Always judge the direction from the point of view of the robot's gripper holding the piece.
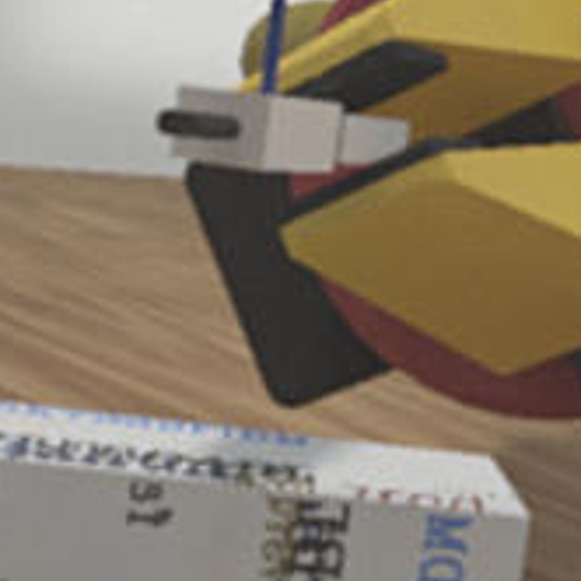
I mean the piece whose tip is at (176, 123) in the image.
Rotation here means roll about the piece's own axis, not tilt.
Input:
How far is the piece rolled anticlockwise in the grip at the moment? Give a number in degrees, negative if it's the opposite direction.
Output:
31.4
